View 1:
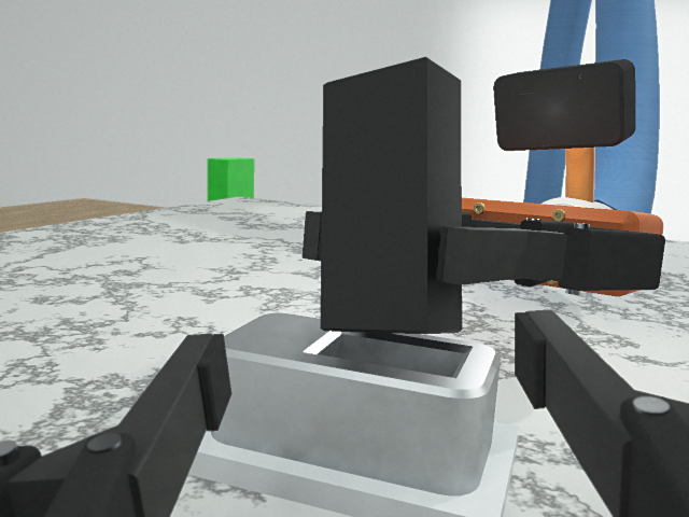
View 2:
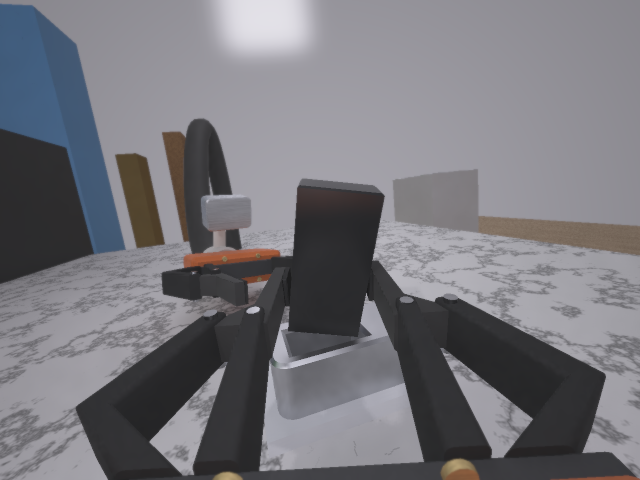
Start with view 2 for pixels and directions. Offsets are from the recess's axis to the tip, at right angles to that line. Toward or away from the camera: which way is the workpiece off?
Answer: Away from the camera
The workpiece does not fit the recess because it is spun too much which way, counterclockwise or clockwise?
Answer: clockwise
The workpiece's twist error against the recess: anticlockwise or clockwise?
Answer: The twist error is clockwise.
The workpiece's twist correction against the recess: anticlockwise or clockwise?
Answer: The twist correction is anticlockwise.
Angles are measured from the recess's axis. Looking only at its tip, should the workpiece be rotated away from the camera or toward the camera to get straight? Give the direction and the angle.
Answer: Toward the camera, 13°
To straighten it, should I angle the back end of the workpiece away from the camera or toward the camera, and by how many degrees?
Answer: Away from the camera, 13 degrees
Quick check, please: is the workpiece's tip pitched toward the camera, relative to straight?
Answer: No
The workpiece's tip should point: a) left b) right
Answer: b
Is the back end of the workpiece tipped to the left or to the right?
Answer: right
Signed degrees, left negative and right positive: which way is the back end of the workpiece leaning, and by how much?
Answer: +11°
